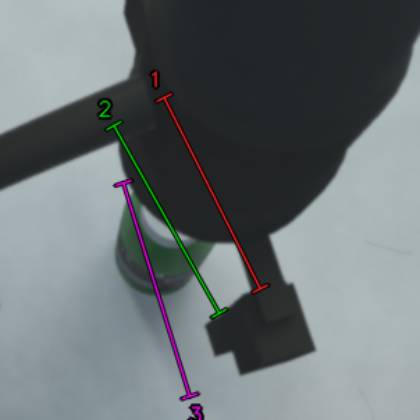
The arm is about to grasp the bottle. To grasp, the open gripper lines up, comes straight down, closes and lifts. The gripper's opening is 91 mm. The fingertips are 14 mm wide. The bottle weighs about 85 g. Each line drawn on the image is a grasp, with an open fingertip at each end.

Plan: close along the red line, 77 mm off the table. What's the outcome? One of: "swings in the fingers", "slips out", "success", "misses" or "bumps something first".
slips out
